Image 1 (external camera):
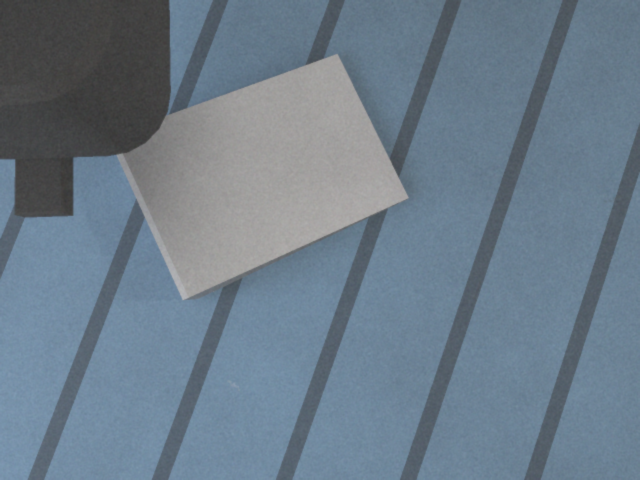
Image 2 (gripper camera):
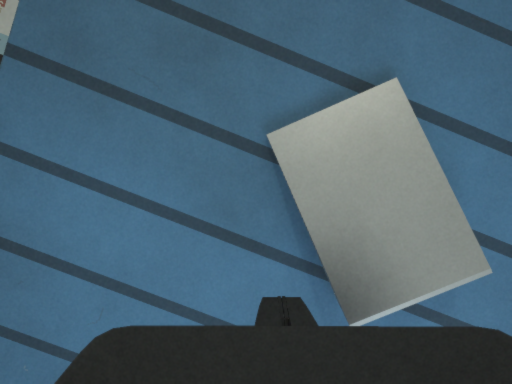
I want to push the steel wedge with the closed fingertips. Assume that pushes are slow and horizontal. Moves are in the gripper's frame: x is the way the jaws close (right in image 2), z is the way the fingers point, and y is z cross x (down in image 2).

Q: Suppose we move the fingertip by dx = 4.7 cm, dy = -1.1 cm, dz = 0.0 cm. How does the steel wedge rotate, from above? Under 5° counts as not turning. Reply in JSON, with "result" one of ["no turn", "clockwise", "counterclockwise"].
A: {"result": "counterclockwise"}
